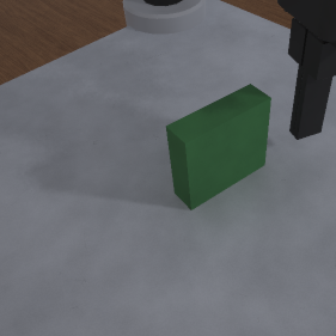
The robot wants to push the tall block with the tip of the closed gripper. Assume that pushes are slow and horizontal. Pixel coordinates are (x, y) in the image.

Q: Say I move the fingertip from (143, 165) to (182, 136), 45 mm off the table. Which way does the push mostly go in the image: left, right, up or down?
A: right

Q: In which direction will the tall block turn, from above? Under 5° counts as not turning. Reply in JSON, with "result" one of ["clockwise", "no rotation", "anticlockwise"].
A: {"result": "clockwise"}
